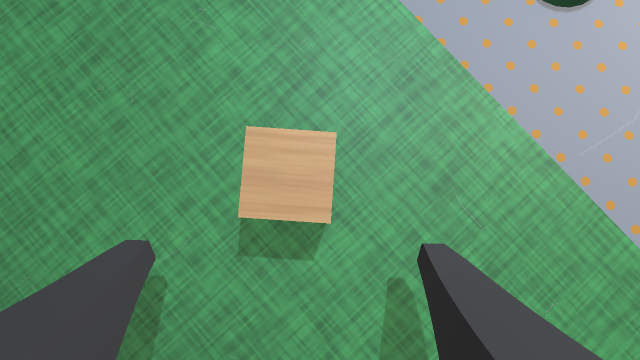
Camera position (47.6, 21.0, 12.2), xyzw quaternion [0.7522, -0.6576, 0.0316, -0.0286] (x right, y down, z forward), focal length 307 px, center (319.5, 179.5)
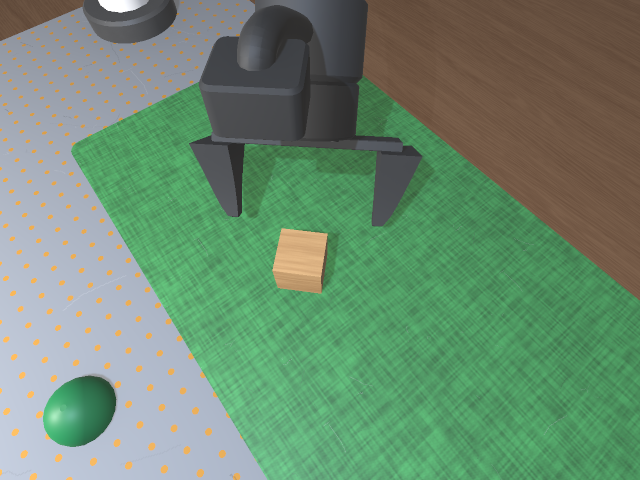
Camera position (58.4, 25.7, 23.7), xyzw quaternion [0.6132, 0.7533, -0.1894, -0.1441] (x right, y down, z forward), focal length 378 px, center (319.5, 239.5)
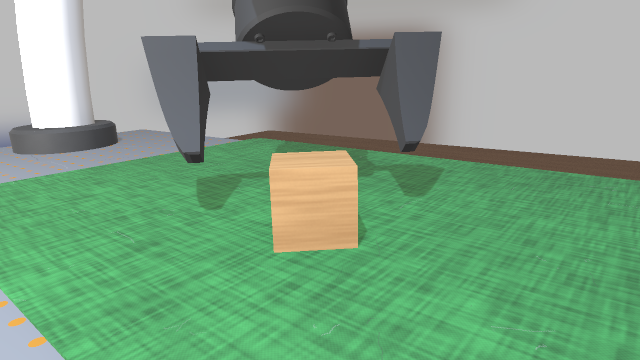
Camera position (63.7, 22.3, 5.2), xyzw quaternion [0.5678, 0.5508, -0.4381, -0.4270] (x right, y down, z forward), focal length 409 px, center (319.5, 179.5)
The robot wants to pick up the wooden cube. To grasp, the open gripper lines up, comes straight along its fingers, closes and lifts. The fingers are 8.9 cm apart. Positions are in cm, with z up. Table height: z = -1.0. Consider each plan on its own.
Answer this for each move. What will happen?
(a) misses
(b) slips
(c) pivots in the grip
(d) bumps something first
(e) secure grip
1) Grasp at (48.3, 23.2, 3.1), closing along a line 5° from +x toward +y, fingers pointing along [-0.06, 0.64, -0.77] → a
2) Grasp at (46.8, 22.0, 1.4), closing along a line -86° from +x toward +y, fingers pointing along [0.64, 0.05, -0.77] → e
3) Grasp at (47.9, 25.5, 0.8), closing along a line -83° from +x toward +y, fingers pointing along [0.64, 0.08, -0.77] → d
